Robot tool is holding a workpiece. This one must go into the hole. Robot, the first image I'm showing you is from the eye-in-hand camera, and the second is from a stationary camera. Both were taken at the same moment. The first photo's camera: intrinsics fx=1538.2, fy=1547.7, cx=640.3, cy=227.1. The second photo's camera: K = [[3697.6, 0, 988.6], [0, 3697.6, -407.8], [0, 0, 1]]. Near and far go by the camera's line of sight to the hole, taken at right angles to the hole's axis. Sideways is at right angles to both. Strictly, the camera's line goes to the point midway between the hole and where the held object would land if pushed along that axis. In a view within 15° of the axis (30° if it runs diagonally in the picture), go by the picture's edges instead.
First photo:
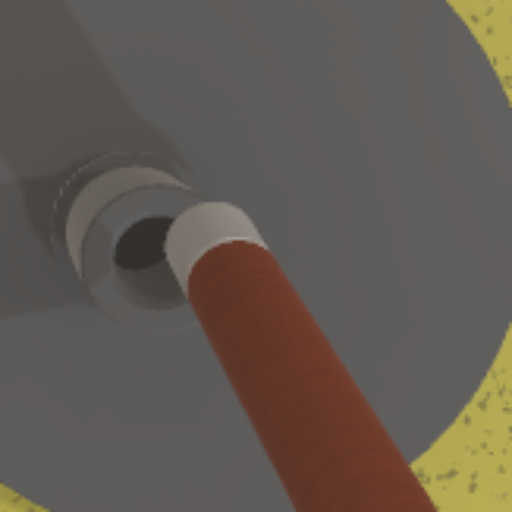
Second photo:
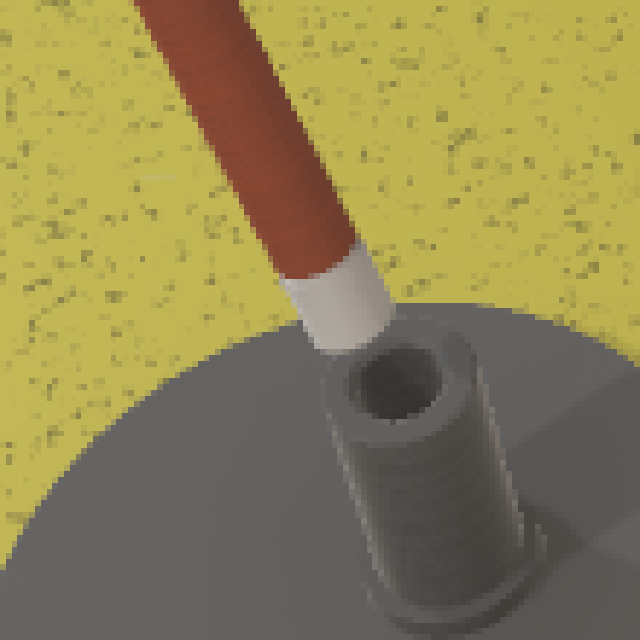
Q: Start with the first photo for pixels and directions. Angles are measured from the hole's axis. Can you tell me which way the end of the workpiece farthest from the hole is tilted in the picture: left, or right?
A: Right
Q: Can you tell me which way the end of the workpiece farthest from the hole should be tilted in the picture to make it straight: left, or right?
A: Left
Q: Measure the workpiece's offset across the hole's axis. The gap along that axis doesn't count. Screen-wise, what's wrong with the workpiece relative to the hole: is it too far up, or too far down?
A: It's too far up on the screen.
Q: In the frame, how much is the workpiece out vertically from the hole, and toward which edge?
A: 4 mm, toward the top edge
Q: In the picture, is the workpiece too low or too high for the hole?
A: It's too high in the picture.
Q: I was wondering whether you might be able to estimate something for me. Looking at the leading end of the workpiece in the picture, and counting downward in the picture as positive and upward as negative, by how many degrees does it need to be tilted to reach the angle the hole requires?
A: +18°
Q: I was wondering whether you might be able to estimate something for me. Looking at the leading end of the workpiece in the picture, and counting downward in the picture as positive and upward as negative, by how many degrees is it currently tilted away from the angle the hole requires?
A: -18°
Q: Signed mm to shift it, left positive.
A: 4 mm
